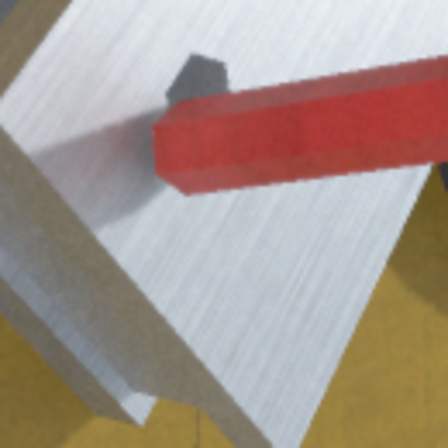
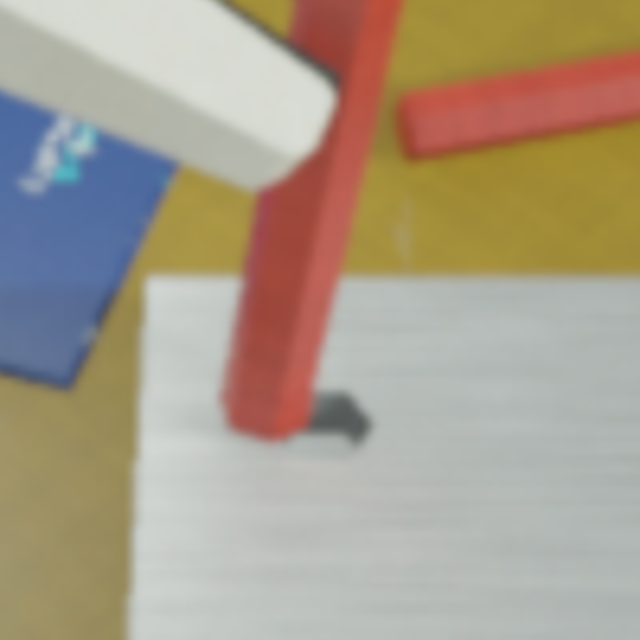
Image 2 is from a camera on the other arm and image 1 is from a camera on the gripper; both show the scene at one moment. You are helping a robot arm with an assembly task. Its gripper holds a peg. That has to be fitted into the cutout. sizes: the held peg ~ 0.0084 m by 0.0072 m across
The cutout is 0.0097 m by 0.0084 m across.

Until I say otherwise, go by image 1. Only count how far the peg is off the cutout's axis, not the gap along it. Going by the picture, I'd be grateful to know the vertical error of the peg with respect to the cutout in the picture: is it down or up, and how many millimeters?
Down, 4.4 mm
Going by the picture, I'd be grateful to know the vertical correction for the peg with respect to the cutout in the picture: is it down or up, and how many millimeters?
Up, 4.4 mm
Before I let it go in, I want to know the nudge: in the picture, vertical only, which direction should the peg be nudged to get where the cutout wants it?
Up
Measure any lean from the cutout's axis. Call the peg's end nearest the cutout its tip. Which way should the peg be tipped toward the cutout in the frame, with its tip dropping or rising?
rising
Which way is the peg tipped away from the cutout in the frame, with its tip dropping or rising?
dropping
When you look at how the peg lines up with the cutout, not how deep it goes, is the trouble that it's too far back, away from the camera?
No
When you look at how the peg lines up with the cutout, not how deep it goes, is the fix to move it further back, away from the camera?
Yes
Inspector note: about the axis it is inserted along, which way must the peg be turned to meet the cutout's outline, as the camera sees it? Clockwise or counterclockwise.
counterclockwise
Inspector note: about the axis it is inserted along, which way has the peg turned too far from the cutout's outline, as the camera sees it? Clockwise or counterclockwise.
clockwise
